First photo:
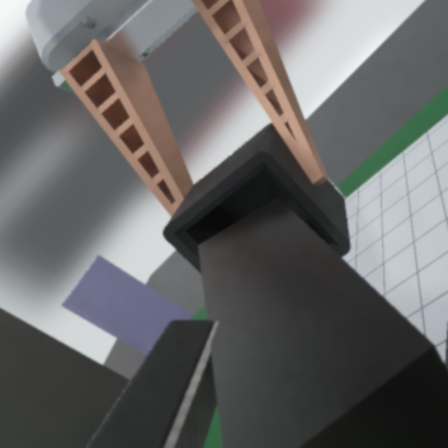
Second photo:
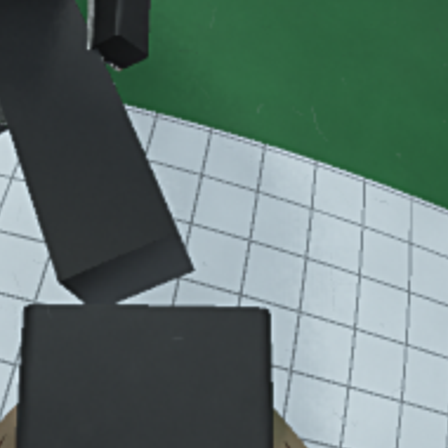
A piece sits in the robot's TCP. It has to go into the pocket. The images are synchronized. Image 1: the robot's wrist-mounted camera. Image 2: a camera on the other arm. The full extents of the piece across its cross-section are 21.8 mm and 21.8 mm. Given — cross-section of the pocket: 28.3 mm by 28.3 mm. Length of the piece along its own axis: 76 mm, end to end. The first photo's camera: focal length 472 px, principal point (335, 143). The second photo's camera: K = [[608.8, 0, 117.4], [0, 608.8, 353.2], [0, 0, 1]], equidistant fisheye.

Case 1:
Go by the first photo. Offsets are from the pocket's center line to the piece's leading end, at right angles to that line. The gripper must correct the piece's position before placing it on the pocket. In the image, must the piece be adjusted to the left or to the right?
To the left

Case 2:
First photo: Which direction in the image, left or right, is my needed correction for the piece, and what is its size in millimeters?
Left, 2 mm

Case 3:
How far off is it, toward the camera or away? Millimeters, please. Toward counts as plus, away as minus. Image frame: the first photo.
+2 mm

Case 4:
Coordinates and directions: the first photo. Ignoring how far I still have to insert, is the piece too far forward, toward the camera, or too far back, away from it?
It's too far forward.

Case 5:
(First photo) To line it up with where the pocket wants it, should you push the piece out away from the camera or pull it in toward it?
Push out

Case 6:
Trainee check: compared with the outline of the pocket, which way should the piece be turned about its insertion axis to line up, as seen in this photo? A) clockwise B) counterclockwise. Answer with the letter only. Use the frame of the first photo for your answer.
B

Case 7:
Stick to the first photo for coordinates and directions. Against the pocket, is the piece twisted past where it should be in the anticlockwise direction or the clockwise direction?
clockwise

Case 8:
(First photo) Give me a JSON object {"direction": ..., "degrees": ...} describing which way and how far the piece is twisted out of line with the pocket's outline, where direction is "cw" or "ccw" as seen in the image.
{"direction": "cw", "degrees": 13}

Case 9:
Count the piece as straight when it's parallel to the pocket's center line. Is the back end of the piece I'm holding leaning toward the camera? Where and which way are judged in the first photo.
Yes.

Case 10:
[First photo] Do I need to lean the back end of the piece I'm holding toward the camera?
No.

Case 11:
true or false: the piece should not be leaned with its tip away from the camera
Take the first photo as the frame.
true

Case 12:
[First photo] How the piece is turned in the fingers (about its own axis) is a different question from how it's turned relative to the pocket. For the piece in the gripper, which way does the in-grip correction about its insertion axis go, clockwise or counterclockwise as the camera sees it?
clockwise

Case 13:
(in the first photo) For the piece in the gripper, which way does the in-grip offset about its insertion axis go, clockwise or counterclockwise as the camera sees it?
counterclockwise

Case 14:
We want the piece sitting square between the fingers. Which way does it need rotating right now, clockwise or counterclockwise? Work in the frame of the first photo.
It needs rotating clockwise, by 29°.

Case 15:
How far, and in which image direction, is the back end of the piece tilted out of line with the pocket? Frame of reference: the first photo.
13° to the right
